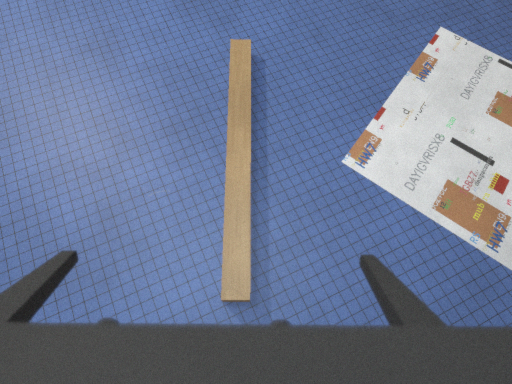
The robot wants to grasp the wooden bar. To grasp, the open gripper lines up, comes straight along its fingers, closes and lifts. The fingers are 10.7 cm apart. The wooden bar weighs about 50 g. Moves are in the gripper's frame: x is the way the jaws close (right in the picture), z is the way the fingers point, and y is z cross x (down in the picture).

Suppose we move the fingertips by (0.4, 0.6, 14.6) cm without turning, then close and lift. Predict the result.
It's held firmly, and lifts cleanly.

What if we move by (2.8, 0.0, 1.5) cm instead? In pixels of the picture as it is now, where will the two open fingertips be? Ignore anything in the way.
(163, 236) and (414, 240)

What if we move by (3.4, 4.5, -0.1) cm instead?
(176, 346) and (423, 347)

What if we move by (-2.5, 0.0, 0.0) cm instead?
(10, 254) and (295, 258)

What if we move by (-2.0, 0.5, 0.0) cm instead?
(26, 266) and (306, 269)
